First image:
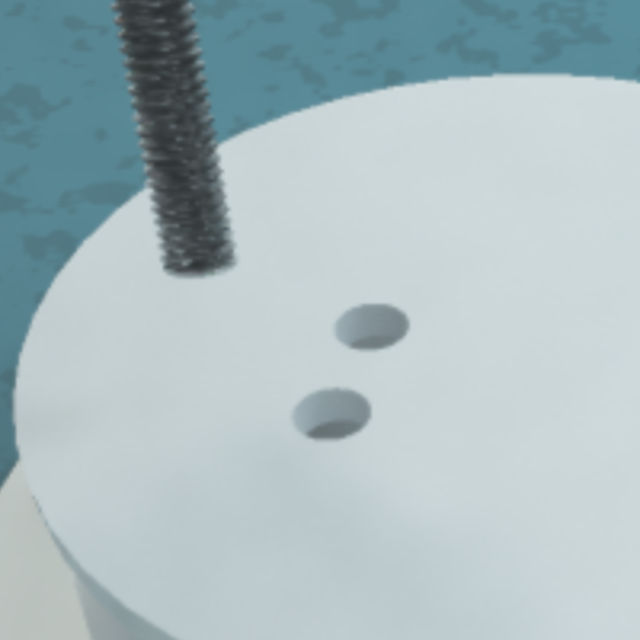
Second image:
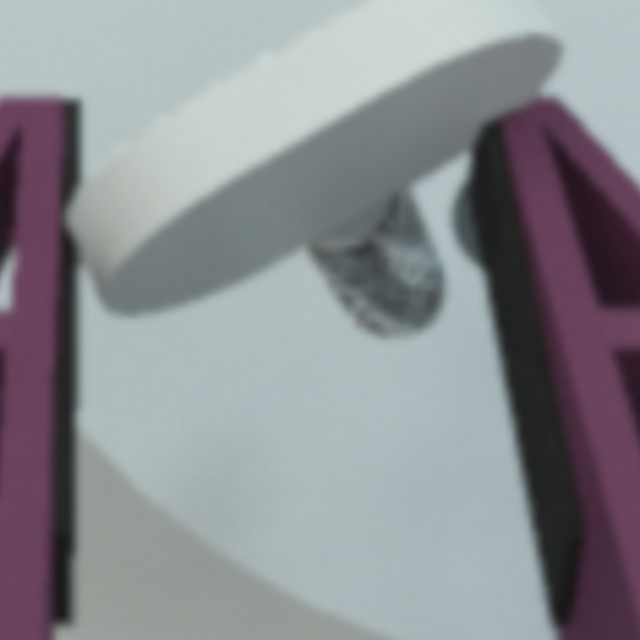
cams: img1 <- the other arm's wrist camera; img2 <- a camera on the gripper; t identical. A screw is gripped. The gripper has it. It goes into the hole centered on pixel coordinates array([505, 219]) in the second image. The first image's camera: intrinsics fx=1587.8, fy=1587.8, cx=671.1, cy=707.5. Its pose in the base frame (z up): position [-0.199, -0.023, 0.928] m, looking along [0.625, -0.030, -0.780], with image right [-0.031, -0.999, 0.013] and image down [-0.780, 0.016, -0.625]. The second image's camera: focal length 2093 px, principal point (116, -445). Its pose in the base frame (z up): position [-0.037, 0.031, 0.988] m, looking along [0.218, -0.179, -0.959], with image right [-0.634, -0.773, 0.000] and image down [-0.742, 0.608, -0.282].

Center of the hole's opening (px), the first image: (331, 413)
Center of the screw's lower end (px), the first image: (201, 267)
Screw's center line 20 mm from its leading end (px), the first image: (164, 66)
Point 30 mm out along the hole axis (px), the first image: (284, 177)
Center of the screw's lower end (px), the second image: (393, 284)
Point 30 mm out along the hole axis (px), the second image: (584, 229)
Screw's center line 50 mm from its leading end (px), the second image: (298, 108)
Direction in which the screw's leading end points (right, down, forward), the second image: [0.21, 0.48, 0.85]
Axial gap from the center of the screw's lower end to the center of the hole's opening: 16.7 mm
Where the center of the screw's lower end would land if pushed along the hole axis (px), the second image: (366, 274)
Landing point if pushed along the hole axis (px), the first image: (233, 391)

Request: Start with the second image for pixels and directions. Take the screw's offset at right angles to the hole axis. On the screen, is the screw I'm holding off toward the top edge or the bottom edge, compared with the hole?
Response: bottom

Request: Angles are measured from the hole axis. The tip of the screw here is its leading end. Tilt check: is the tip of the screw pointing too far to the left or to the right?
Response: right

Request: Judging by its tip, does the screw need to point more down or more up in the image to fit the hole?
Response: up

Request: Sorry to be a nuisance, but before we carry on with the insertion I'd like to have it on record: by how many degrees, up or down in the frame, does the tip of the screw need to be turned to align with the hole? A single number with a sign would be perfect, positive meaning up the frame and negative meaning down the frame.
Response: +13°

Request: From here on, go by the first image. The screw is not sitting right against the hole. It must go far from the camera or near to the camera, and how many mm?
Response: Near to the camera, by 6.9 mm.
